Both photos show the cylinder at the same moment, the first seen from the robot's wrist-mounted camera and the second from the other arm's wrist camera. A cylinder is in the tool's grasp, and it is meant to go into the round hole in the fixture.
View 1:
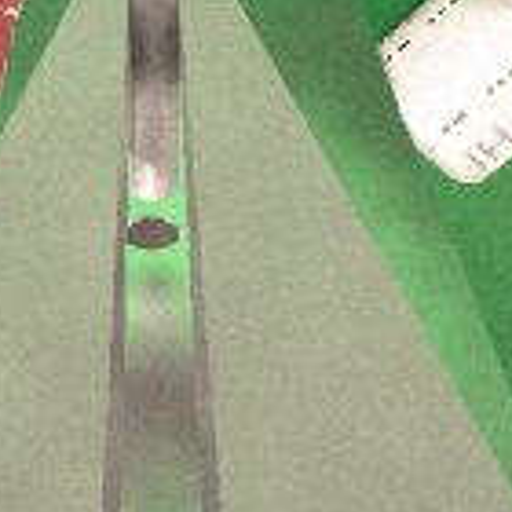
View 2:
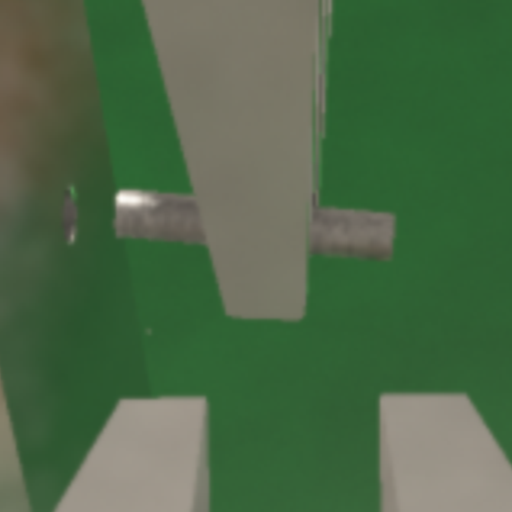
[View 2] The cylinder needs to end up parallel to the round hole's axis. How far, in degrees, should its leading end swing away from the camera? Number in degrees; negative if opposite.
3

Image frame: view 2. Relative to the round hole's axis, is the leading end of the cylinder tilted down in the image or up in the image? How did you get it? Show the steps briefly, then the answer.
Leading end at [119, 212]
20 mm back along its center line: [313, 230]
If it were straight, that would be at [313, 215]
The difference has a component of 14.7 px down in the image
At about 9.88 px/mm, that's 14.7 / 9.88 = 1.5 mm
Its back end leans asin(1.5 / 20) = 4° that way, so its leading end points up in the image
Answer: up

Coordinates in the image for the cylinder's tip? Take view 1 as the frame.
[154, 188]

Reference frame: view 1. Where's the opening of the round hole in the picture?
[151, 232]

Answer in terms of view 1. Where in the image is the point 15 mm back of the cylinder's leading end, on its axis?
[154, 44]

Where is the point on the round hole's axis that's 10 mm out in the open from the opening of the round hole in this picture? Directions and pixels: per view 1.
[150, 142]

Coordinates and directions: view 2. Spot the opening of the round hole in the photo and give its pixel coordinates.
[69, 214]

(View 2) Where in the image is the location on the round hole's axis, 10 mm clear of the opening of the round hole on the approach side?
[165, 216]

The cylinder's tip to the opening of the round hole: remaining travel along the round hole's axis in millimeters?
5.3 mm

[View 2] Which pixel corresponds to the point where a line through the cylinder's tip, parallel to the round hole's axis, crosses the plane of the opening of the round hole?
[68, 211]

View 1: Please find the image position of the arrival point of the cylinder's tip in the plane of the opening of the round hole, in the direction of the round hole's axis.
[155, 236]

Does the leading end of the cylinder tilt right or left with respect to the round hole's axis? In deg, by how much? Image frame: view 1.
left, 1°
